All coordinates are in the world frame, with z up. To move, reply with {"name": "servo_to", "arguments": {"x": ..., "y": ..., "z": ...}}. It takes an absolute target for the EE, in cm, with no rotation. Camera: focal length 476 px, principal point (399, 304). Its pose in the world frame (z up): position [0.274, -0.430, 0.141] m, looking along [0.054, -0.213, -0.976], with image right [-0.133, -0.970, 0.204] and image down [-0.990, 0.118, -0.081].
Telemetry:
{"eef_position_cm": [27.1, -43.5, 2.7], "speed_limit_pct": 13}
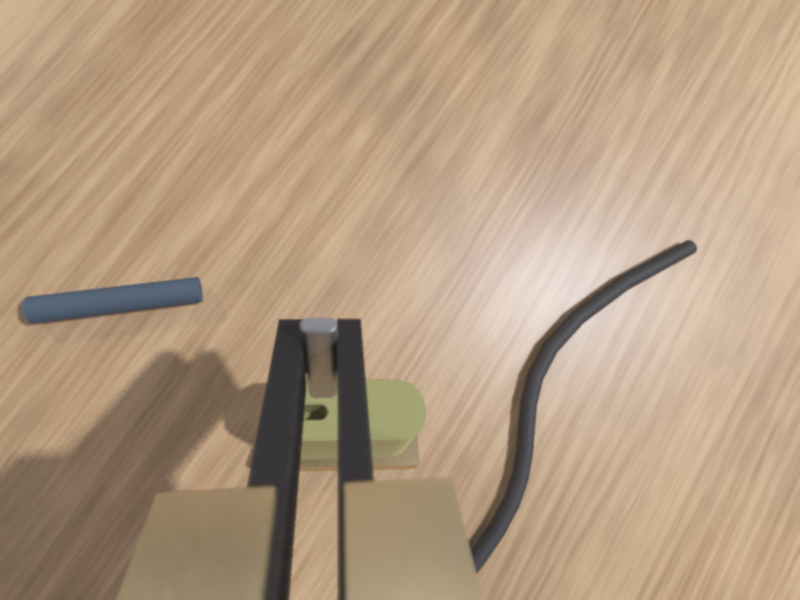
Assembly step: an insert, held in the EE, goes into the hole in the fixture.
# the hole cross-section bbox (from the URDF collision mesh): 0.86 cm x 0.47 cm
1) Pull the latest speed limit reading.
13%
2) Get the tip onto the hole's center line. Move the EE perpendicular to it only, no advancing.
{"name": "servo_to", "arguments": {"x": 27.2, "y": -43.3, "z": 2.7}}
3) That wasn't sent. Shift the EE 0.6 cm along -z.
{"name": "servo_to", "arguments": {"x": 27.1, "y": -43.5, "z": 2.1}}
